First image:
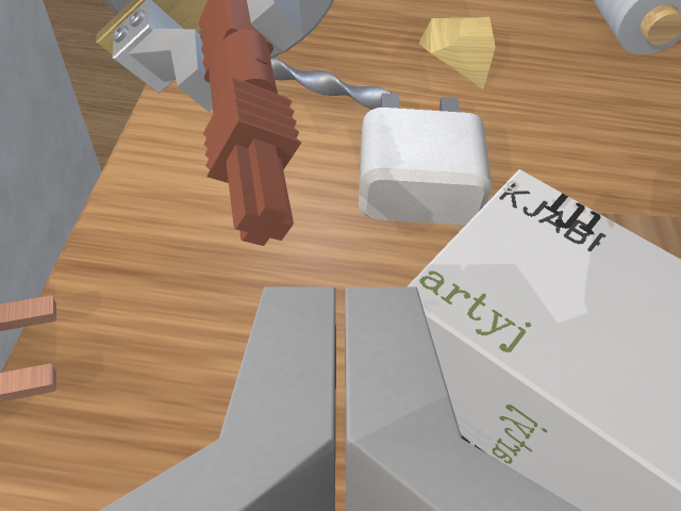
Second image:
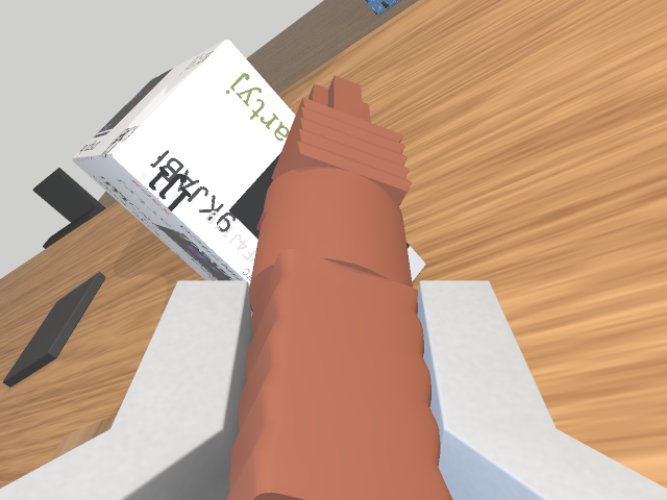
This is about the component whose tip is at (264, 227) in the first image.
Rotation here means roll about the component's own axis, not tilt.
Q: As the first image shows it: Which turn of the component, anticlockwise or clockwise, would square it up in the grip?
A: clockwise
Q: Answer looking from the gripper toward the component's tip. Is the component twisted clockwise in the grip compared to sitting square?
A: yes
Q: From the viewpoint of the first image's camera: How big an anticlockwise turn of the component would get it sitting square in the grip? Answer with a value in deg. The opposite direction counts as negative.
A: -21.7
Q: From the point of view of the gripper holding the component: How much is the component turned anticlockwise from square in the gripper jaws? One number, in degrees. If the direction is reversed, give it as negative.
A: -21.7
